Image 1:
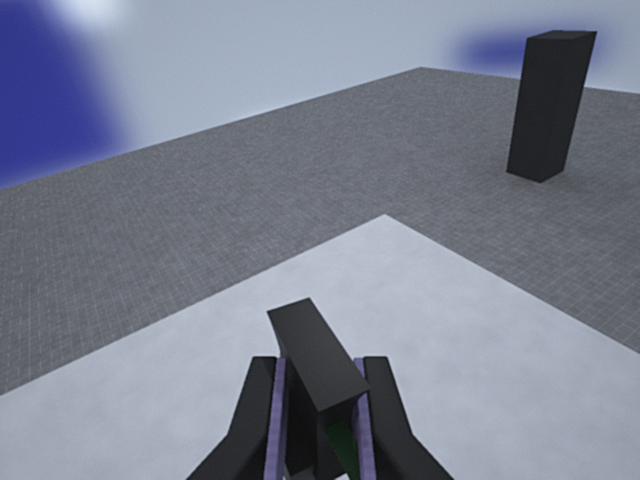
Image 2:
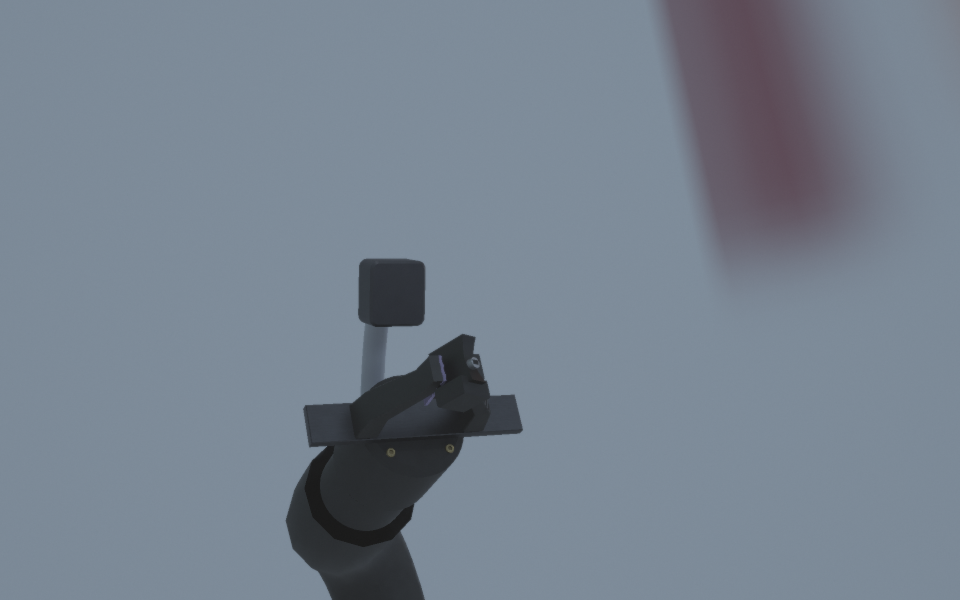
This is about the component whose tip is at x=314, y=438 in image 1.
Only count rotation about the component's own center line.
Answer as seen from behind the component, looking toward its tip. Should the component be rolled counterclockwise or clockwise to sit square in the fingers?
Clockwise
